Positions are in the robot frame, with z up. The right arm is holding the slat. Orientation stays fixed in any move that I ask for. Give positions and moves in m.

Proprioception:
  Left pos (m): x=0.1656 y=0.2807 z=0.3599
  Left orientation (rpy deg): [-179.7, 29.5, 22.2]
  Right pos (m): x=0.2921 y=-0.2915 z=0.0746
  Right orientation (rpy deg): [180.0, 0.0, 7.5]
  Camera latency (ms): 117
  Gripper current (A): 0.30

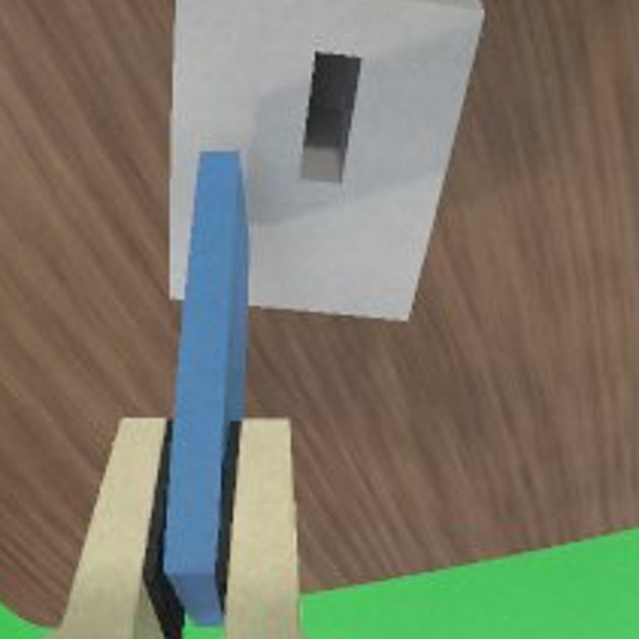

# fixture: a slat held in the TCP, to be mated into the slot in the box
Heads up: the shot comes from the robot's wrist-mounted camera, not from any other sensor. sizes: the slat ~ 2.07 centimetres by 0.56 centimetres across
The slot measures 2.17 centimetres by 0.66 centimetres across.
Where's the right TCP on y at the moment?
-0.2915
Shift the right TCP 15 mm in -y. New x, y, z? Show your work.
Now at x=0.2921 y=-0.2915 z=0.0746
Move by x=0.0000 y=-0.0150 z=0.0000
x: 0.2921 + 0.0000 = 0.2921
y: -0.2915 - 0.0150 = -0.3065
z: 0.0746 + 0.0000 = 0.0746
Answer: x=0.2921 y=-0.3065 z=0.0746
